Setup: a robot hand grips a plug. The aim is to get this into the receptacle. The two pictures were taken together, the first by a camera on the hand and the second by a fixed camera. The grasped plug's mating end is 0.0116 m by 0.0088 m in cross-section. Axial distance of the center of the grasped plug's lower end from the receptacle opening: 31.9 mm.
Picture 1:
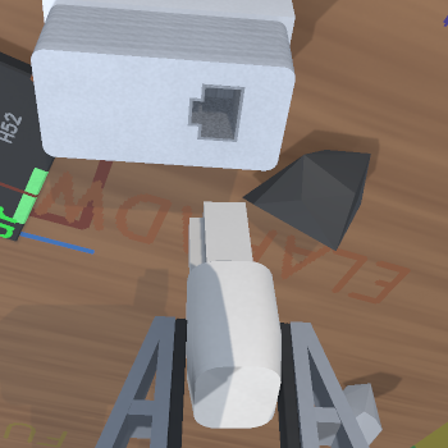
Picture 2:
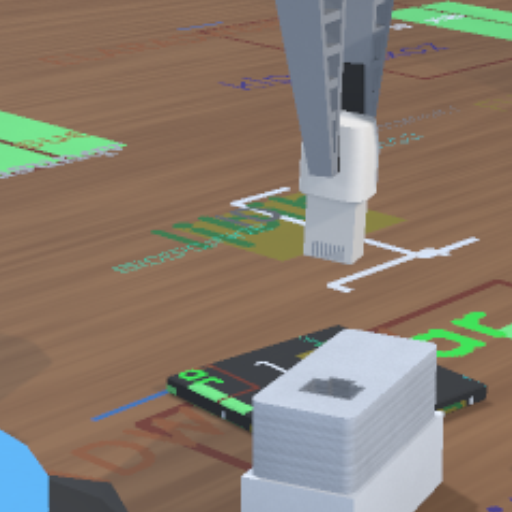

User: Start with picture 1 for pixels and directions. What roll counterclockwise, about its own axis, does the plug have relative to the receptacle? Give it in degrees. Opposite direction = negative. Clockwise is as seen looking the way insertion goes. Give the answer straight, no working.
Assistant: 2
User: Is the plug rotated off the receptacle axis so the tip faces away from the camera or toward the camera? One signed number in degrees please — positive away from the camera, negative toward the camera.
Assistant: 4
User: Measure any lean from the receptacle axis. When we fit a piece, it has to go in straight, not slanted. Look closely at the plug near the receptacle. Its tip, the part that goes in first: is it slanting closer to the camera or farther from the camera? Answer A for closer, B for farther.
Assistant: B
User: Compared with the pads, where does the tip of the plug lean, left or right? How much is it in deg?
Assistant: left, 3°
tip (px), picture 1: [222, 228]
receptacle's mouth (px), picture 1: [220, 114]
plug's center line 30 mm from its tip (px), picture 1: [234, 384]
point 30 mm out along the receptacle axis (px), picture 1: [222, 219]
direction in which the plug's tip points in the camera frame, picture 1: [-0.03, -0.66, 0.75]
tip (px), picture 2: [333, 255]
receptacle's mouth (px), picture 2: [331, 389]
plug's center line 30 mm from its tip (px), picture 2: [342, 127]
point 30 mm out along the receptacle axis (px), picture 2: [333, 264]
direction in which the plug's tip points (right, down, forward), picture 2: [-0.11, 0.95, 0.31]
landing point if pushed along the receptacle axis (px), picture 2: [331, 388]
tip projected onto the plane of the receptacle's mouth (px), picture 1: [220, 114]
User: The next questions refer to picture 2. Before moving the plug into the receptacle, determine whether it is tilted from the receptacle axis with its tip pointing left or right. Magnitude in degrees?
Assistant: left, 3°
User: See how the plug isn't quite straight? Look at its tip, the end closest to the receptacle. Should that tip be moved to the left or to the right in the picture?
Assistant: Right
